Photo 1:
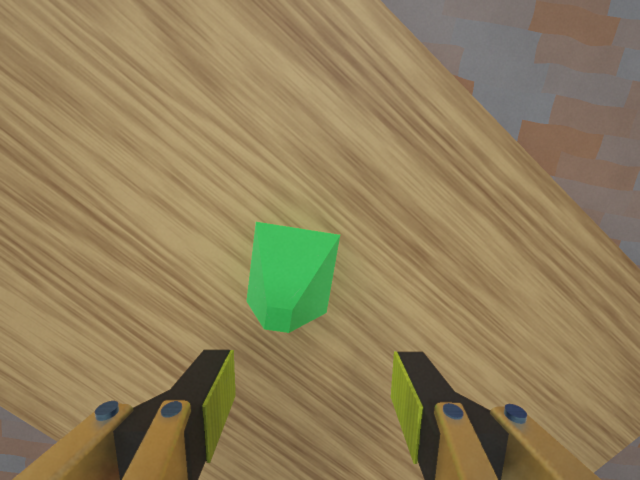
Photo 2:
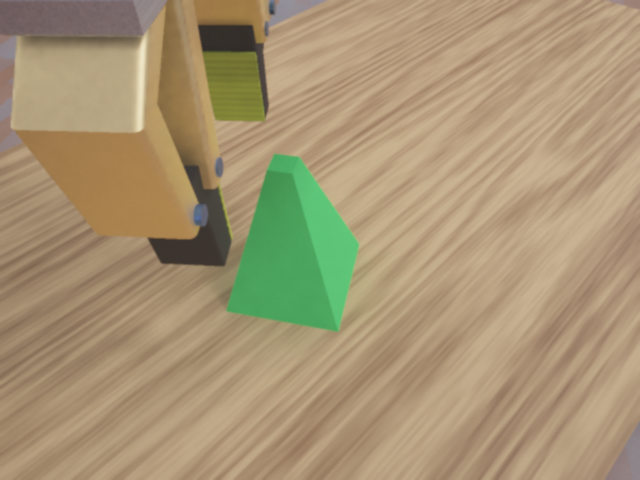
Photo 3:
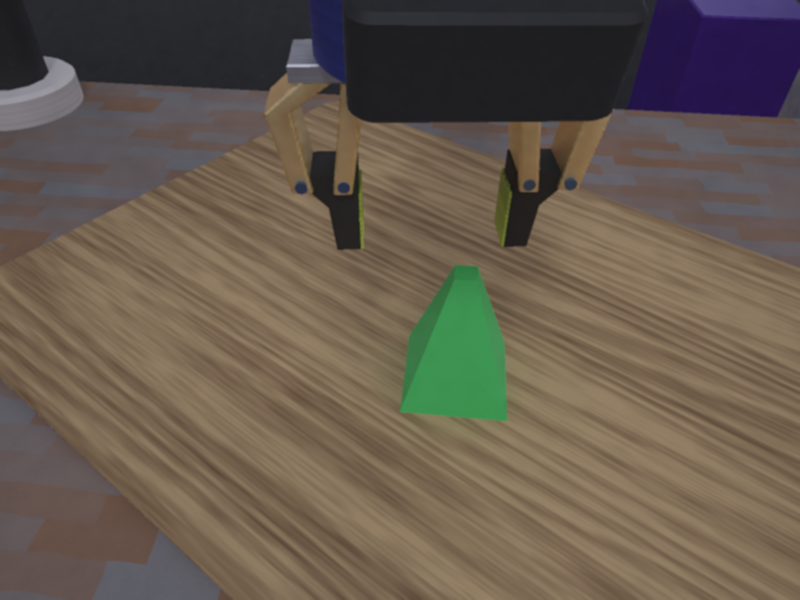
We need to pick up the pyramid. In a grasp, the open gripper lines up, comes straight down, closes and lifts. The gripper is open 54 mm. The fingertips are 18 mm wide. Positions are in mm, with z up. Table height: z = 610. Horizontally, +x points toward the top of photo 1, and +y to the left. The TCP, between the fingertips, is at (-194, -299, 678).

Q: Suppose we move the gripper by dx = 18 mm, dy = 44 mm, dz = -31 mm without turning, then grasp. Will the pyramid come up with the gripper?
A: No.
